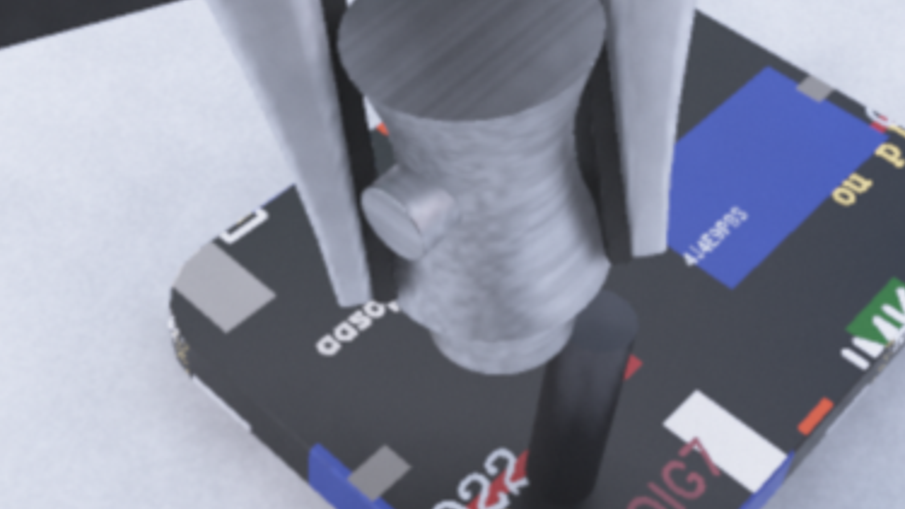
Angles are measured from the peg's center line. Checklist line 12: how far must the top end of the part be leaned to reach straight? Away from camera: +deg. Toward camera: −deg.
3°

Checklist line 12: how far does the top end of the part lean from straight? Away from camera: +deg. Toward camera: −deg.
-3°

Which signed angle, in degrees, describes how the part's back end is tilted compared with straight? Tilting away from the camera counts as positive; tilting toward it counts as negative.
-3°

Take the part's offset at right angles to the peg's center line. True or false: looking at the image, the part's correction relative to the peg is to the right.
True

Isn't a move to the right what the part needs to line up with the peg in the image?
Yes

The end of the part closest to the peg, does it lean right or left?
It leans right.

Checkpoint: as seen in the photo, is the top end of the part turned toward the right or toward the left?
left

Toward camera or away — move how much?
5 mm away from the camera.
